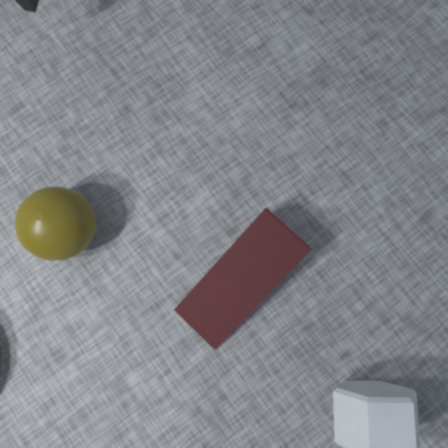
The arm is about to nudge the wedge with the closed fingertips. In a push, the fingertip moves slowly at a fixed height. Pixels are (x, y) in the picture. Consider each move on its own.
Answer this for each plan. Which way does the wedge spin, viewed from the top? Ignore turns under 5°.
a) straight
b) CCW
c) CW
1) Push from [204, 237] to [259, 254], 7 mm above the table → c
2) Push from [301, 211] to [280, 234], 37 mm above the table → a
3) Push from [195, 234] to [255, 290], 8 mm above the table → b
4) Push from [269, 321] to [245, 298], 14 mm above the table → c
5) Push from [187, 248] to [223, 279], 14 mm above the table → b
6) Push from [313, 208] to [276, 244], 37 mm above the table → a
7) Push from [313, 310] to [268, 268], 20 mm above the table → b
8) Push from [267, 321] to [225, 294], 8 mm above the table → c
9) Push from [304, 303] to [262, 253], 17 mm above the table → b
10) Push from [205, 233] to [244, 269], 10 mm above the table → b
